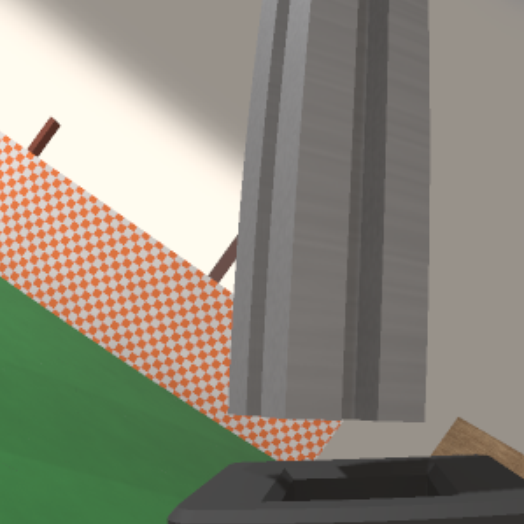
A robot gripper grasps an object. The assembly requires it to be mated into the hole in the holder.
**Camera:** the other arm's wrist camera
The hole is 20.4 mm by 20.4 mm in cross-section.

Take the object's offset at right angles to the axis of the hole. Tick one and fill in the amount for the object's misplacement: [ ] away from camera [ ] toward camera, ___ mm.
Away from camera, 2.1 mm
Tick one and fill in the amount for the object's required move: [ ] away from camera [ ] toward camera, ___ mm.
Toward camera, 2.1 mm
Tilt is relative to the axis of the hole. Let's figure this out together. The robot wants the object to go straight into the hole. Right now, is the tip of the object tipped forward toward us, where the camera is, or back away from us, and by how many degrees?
Forward toward us, 4 degrees.
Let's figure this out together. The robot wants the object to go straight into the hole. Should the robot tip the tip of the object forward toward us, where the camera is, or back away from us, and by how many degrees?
Back away from us, 4 degrees.
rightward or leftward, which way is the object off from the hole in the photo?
leftward
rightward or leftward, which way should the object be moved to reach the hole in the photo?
rightward
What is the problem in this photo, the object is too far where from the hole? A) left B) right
A
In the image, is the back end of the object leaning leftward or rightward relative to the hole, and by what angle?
Rightward, 4°
